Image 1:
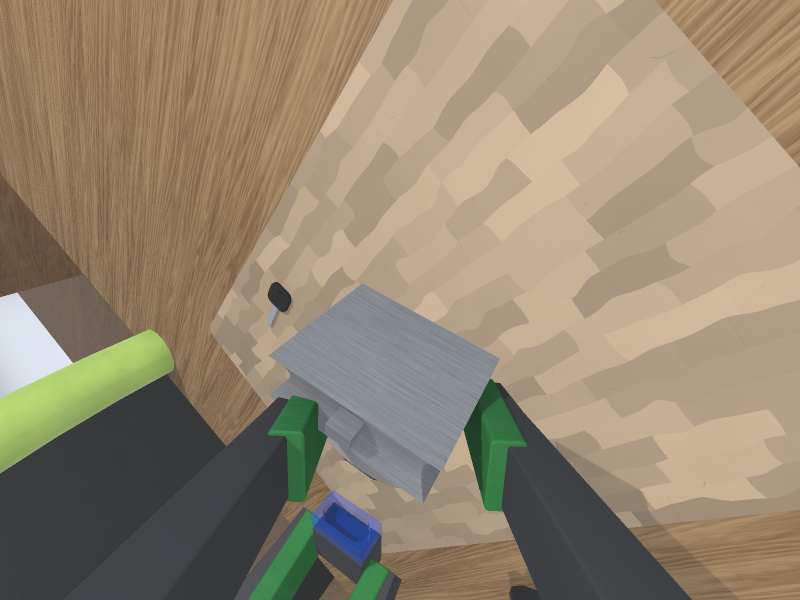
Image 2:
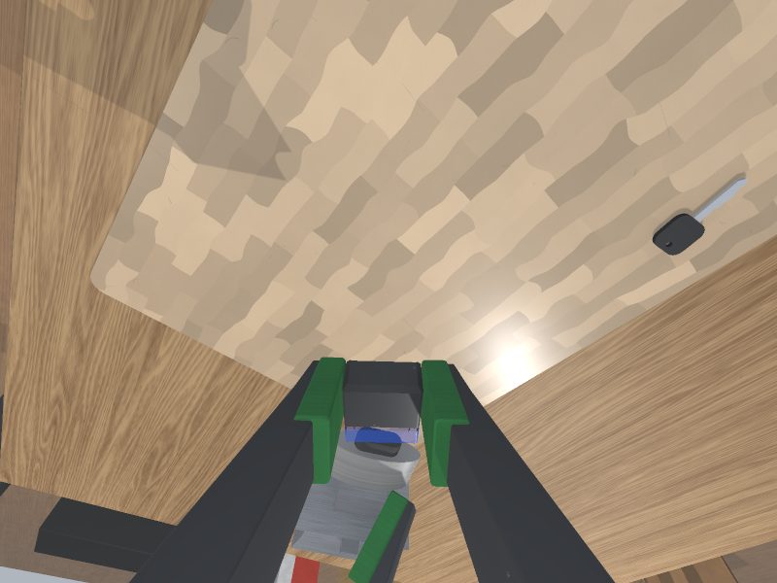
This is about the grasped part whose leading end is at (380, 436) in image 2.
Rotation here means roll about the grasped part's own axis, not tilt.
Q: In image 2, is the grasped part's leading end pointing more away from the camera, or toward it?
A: Toward
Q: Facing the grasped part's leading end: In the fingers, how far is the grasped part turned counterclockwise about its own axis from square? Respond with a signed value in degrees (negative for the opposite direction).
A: 28.7
